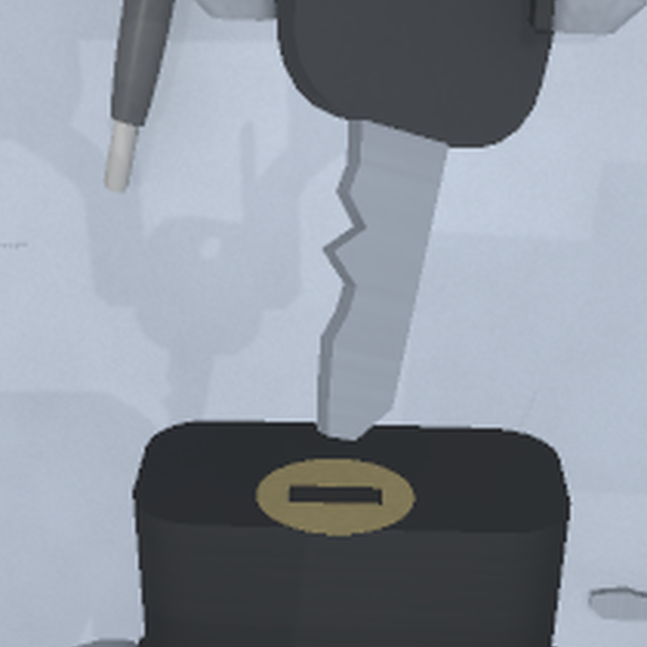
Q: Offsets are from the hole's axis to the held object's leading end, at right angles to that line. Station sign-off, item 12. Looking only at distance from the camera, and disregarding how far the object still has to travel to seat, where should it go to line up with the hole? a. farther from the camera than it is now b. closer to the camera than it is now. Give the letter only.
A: a
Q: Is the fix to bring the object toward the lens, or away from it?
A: Away from the lens, 4.4 mm.
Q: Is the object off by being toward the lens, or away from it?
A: Toward the lens, 4.4 mm.
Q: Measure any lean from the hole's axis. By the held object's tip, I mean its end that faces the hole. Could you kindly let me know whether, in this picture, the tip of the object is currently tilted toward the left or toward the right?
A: The tip is tilted toward the left.
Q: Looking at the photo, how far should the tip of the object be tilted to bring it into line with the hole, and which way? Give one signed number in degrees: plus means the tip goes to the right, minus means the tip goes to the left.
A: 10.8°
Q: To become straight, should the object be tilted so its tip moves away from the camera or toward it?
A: It should be tilted so its tip moves away from the camera.
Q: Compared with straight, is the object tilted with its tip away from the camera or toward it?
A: It's tilted with its tip toward the camera.
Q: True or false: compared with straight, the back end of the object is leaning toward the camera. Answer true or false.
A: false
